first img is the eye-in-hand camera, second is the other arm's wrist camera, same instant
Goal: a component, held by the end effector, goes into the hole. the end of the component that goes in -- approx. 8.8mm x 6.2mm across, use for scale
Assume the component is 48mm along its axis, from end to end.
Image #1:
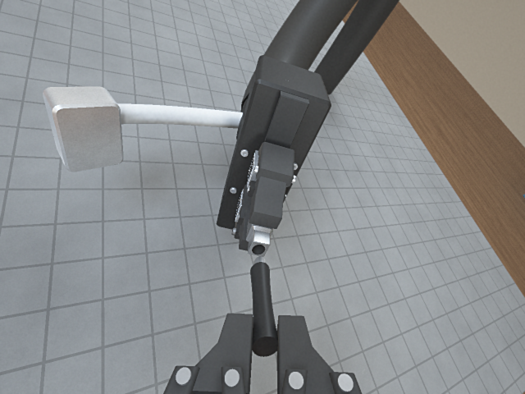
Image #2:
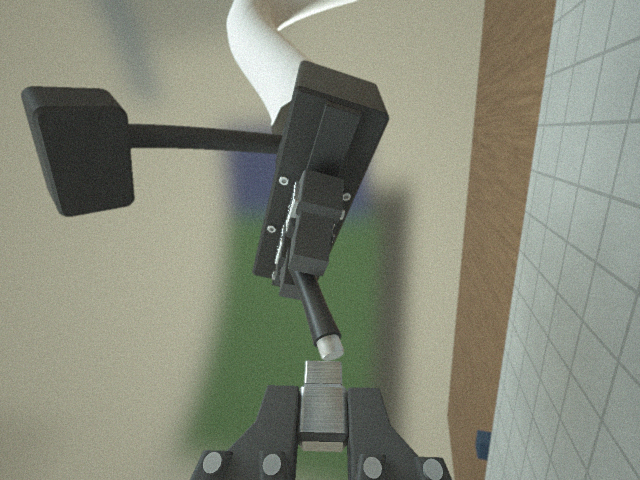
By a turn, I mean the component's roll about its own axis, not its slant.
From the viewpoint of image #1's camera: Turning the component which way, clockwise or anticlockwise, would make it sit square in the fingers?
anticlockwise
